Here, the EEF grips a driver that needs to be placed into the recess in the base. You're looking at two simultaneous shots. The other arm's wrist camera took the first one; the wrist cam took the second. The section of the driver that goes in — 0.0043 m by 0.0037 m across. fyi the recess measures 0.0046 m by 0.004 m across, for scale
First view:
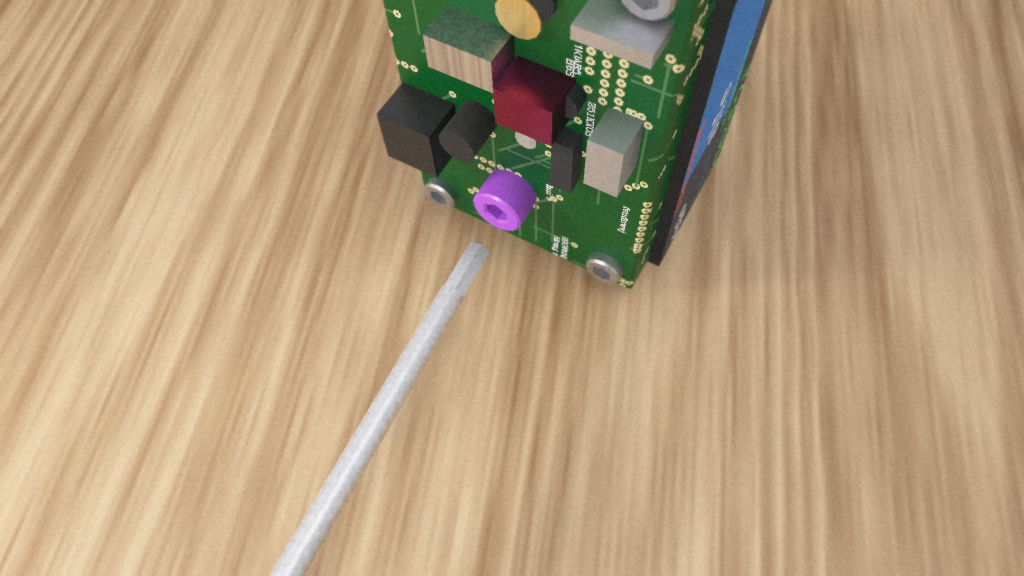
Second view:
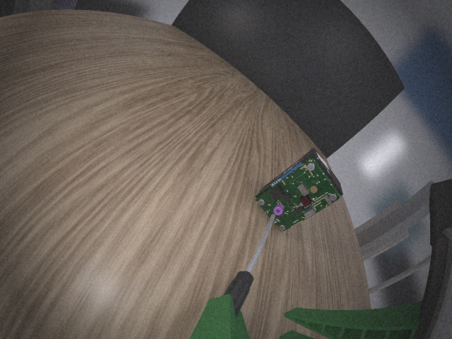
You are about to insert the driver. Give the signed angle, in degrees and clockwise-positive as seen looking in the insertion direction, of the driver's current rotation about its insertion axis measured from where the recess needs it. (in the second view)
+16.9°
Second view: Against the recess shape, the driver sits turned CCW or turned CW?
CW
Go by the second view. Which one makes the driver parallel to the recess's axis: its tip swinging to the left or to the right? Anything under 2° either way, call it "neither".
Right
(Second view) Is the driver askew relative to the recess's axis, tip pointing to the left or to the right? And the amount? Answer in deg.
4.2° left
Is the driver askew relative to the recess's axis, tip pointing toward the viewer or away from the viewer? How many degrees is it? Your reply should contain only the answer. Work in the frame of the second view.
0.6° toward
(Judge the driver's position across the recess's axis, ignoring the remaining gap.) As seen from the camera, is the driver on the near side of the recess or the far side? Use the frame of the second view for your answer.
far
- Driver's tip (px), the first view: (479, 247)
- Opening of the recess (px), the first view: (495, 213)
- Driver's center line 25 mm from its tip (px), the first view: (409, 366)
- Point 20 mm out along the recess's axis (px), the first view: (434, 303)
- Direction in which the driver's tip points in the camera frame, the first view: [0.43, -0.79, 0.44]
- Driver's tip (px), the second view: (273, 215)
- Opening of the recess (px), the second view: (277, 211)
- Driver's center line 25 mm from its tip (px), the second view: (266, 231)
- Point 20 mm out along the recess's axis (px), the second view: (272, 222)
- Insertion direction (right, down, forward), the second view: [0.50, -0.27, 0.82]
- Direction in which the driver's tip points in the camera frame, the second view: [0.44, -0.31, 0.84]
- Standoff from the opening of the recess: 5.6 mm
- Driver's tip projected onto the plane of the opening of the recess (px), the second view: (275, 212)
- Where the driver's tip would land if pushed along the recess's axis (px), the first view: (495, 224)
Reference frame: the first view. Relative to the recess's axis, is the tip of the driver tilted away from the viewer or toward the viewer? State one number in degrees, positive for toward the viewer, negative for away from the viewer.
-2.6
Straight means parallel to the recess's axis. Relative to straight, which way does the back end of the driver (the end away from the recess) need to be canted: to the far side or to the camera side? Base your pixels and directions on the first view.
Far side
